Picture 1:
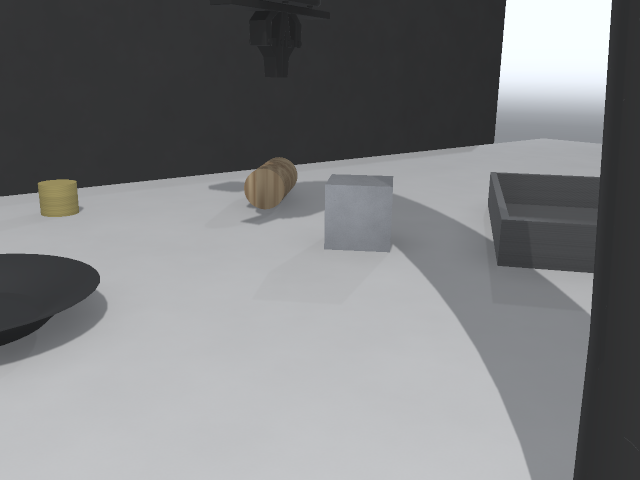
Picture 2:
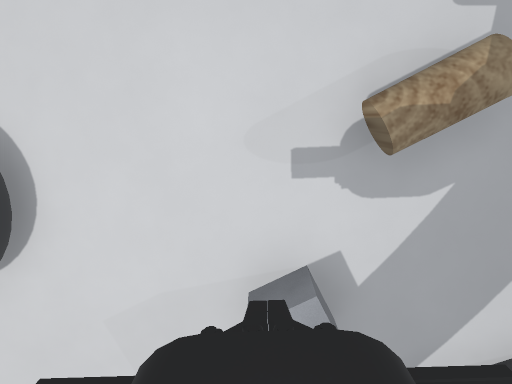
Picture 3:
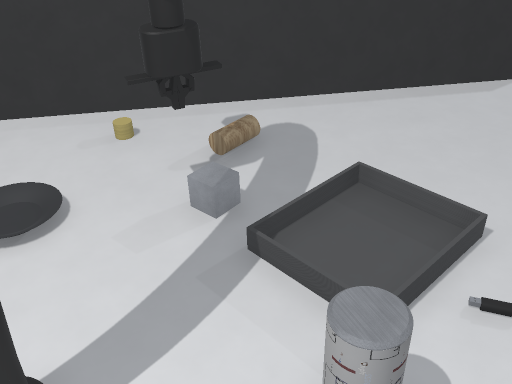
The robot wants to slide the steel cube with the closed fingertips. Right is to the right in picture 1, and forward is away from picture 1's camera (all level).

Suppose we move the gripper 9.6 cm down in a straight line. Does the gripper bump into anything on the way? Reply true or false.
false
